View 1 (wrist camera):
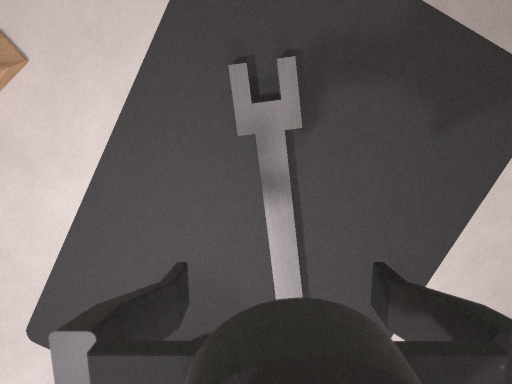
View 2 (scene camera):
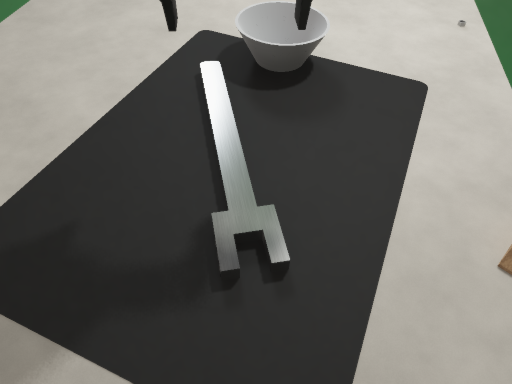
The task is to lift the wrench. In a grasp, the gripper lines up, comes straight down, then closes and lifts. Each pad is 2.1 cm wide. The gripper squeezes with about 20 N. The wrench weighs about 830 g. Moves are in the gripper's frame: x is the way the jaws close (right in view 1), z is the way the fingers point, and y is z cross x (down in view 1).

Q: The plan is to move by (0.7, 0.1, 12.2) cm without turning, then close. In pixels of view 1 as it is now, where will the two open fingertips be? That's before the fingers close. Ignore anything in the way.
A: (228, 217) and (328, 217)

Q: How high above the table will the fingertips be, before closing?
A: 1.2 cm

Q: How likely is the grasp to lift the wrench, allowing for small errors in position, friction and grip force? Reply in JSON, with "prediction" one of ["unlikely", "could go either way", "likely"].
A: {"prediction": "could go either way"}

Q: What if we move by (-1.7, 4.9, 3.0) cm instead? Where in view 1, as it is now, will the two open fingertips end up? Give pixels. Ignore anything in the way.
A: (173, 337) and (317, 337)

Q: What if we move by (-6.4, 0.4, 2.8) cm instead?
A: (84, 267) and (236, 267)
